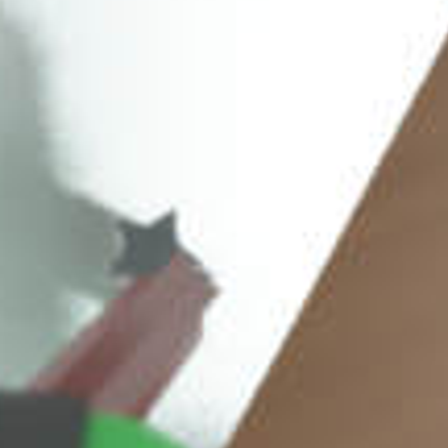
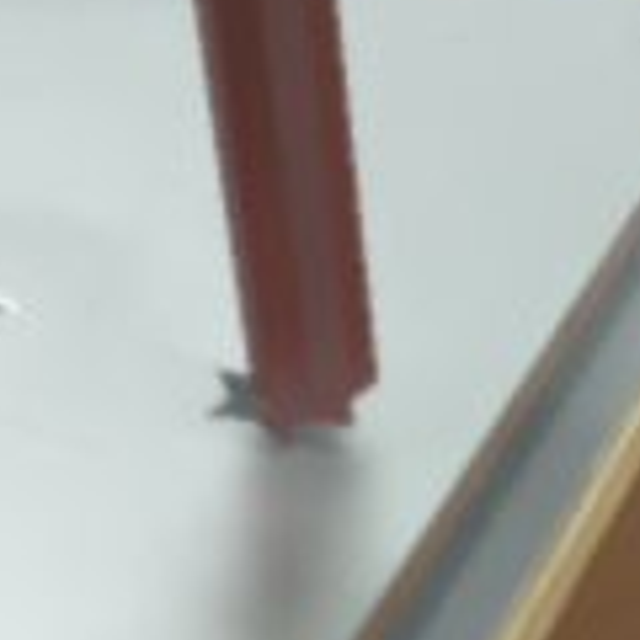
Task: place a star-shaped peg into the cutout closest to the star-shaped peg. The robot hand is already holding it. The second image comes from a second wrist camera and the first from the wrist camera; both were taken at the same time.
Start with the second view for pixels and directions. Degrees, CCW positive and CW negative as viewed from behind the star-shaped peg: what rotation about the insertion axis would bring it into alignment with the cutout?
-23°
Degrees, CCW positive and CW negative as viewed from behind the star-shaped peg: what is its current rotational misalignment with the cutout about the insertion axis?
23°
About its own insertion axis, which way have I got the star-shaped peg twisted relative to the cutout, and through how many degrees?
Counterclockwise, through 23 degrees.
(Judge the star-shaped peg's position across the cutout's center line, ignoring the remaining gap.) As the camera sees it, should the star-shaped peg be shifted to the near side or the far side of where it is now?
the far side
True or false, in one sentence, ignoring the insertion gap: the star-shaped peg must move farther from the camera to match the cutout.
True, it must move farther from the camera.
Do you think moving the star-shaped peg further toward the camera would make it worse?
Yes
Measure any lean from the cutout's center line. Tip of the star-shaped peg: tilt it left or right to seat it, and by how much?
Left by 10°
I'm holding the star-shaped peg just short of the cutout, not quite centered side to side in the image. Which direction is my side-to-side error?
Rightward.
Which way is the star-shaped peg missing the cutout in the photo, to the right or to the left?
It's missing it to the right.
